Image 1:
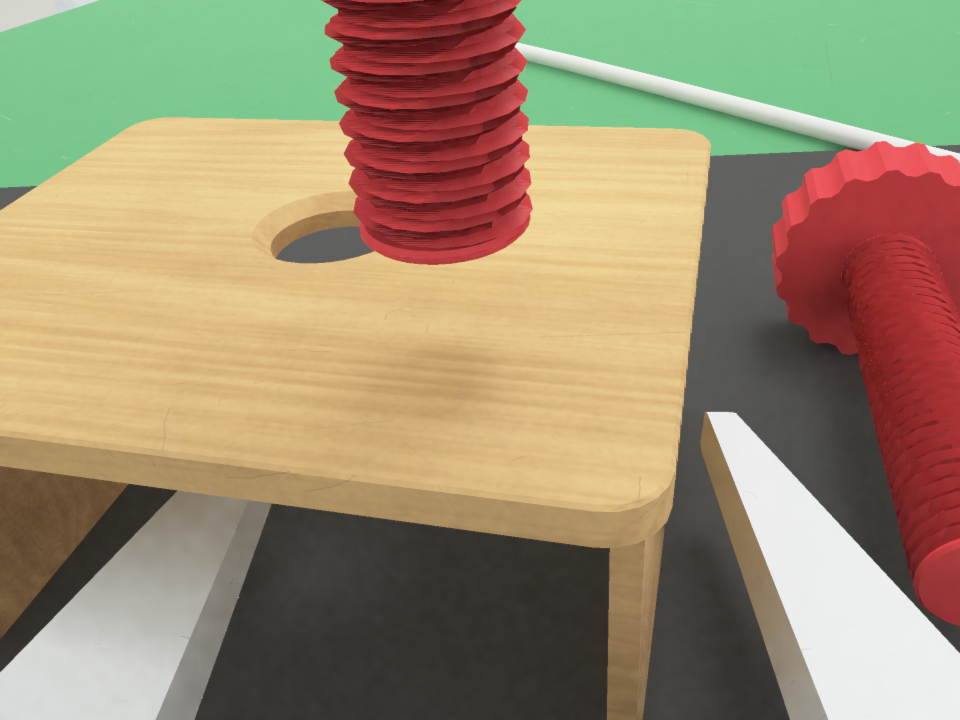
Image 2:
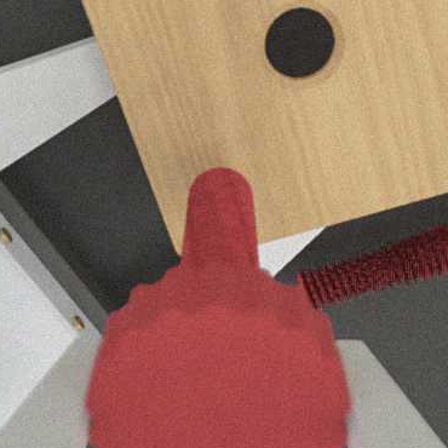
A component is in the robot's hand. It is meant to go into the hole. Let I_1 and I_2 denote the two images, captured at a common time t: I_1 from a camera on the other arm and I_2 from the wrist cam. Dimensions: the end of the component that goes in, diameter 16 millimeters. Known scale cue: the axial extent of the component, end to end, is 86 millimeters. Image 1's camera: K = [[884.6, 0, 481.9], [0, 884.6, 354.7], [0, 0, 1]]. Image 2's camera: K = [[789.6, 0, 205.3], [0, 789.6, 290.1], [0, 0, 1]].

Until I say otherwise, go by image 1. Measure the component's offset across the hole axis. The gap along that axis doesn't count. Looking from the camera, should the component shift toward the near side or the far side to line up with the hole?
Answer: Far side
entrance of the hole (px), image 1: (332,224)
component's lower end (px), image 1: (445,225)
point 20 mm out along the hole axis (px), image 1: (304,71)
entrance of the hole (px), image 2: (300,46)
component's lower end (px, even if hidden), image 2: (220,196)
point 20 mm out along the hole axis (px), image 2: (308,65)
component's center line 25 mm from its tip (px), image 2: (220,240)
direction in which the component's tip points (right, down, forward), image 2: [0.02, -0.48, 0.88]
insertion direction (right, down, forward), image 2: [0.02, -0.48, 0.88]
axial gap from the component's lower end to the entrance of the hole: 1.49 cm
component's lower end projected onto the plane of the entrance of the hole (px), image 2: (221,175)
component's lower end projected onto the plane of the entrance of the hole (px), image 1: (459,360)
